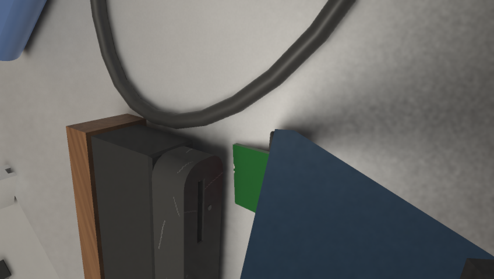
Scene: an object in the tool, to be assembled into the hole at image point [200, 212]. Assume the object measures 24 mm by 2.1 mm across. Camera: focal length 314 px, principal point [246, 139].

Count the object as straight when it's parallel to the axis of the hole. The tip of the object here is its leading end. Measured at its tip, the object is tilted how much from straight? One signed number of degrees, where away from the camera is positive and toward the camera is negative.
+16°
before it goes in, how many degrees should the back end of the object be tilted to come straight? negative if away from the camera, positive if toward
-16°
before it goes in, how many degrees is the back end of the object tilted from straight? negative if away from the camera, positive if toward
+16°
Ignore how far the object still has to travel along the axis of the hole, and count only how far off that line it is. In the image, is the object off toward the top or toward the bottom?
Top
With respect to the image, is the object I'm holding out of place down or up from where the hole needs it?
up
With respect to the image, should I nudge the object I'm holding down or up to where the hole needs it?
down
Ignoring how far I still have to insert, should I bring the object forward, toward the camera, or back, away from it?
I should bring it forward.
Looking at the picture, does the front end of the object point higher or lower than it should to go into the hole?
higher
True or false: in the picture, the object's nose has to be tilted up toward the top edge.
False
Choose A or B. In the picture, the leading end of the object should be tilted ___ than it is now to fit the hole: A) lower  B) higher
A
